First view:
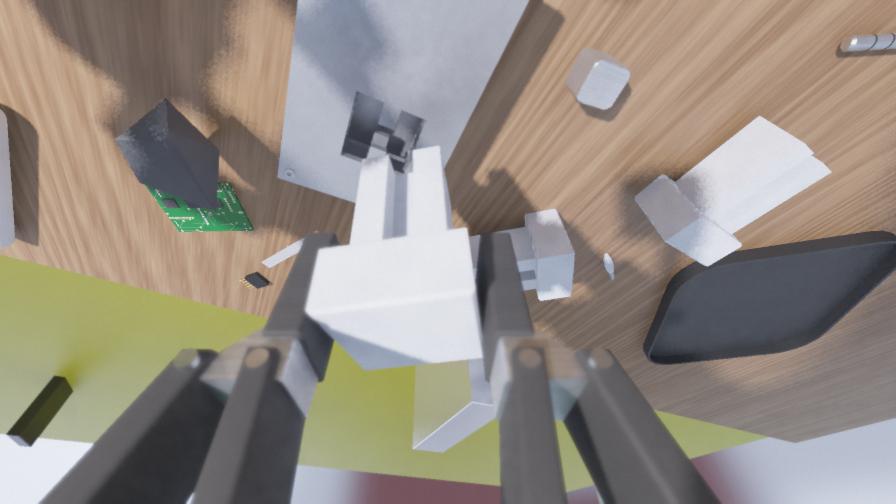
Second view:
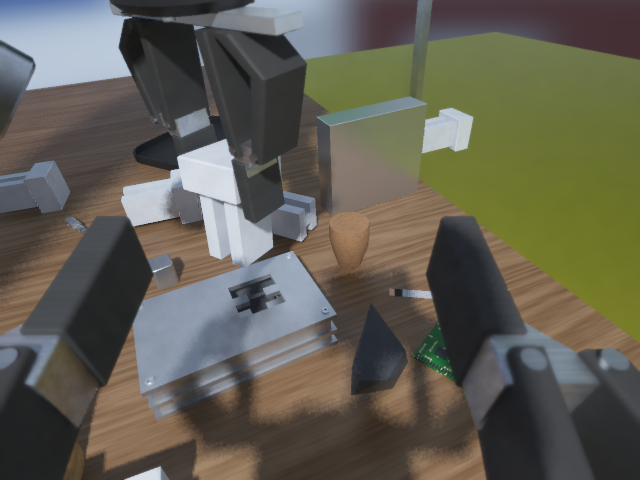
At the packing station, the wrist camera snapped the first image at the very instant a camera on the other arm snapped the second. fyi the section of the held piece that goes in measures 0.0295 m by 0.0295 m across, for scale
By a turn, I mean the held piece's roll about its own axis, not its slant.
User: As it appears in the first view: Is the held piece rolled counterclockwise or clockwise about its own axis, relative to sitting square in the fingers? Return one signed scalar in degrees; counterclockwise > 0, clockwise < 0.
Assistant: 10
